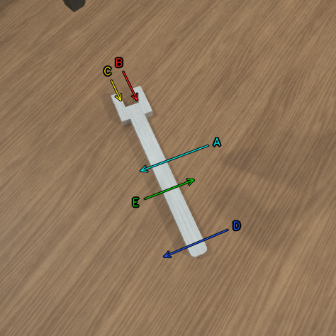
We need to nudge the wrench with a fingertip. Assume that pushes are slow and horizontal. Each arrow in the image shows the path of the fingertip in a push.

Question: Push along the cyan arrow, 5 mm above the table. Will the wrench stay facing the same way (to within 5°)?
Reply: No.
